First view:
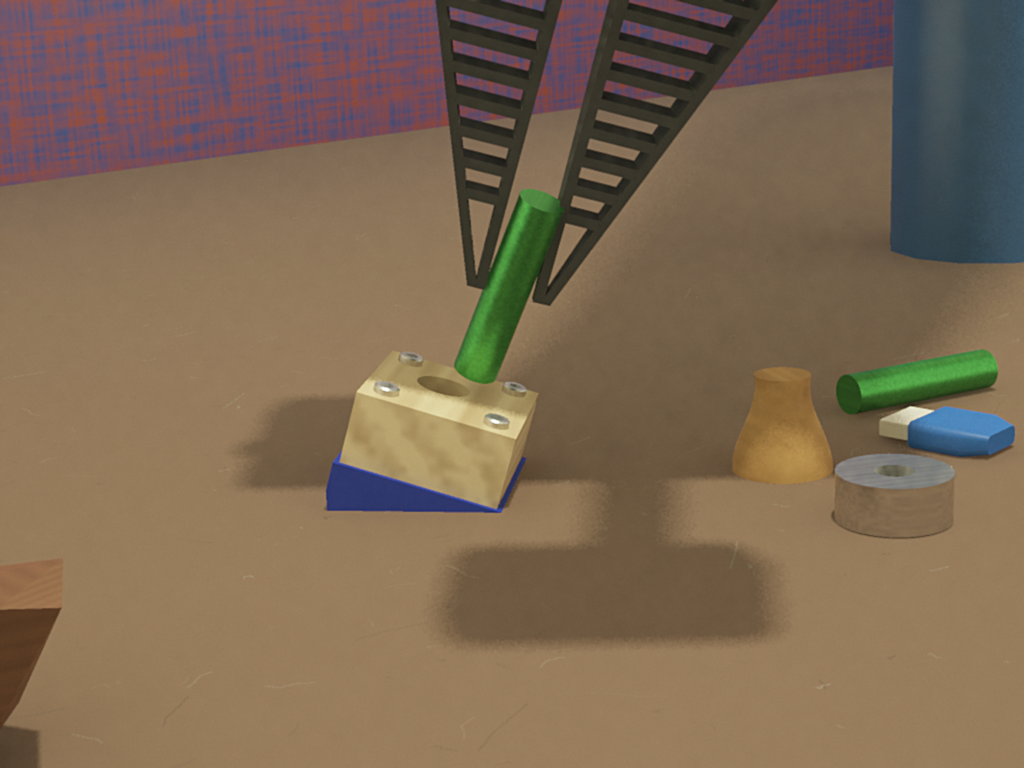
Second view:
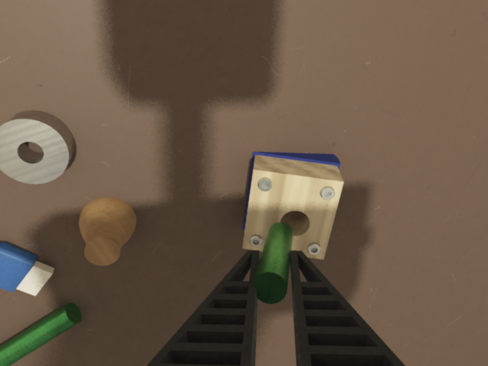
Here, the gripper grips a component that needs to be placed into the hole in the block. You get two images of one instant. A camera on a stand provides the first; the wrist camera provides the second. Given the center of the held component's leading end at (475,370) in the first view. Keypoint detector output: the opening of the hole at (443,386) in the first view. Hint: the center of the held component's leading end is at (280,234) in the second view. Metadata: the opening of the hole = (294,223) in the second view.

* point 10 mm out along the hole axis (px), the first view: (454,345)
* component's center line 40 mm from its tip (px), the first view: (533,222)
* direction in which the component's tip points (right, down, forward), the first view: [-0.33, 0.82, 0.47]
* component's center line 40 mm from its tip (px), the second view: (271,279)
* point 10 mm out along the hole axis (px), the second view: (296,236)
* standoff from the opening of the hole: 4.7 mm
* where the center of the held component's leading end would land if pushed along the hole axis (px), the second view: (280,228)
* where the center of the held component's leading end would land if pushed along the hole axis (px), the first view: (470,389)

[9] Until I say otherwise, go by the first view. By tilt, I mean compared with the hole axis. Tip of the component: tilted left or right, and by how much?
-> Left by 6°

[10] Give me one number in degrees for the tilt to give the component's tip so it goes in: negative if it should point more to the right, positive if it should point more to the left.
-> -6°

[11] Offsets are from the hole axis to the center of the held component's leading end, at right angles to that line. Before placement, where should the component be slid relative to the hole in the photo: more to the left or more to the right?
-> It should be slid more to the left.

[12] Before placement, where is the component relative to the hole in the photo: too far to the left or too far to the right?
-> It's too far to the right.

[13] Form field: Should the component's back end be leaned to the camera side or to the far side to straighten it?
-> The back end should be leaned 12° to the far side.

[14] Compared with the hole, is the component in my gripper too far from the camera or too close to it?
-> It's too far from the camera.

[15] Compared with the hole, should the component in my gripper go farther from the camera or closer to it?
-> It should go closer to the camera.
